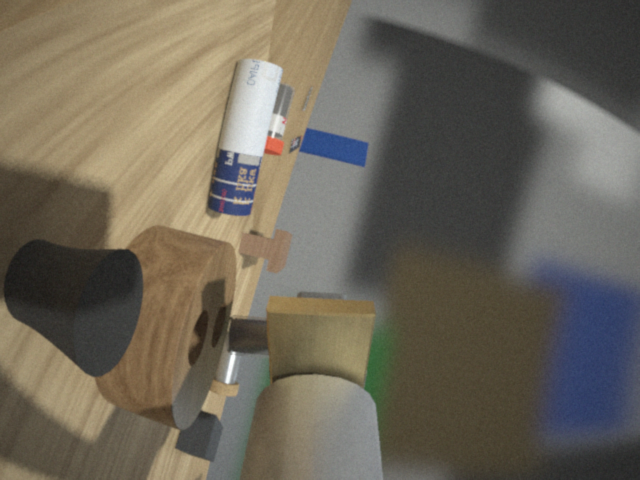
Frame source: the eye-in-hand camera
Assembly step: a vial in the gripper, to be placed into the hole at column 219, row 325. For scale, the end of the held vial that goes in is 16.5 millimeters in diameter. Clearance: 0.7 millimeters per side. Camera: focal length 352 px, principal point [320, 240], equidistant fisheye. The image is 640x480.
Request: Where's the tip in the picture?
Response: [230, 334]
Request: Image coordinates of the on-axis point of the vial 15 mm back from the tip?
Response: [266, 337]
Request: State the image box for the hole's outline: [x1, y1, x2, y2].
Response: [211, 302, 226, 347]
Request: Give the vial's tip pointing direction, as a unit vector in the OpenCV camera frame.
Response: [-1.00, -0.05, 0.01]
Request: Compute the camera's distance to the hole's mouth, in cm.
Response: 13.6 cm
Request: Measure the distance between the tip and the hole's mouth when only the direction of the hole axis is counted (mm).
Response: 3.1 mm
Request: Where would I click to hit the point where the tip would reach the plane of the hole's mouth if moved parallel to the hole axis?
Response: [223, 332]
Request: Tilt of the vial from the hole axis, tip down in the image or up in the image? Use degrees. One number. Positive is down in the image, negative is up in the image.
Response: 9
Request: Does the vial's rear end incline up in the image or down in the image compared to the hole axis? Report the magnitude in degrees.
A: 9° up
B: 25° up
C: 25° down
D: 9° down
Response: A
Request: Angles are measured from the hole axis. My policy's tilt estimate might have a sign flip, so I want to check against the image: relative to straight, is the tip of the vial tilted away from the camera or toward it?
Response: The tip is tilted away from the camera.
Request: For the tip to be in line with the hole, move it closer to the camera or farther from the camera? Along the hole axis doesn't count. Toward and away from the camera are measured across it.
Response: Closer
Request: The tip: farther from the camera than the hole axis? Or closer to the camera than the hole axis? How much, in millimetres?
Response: Farther, 12.1 mm
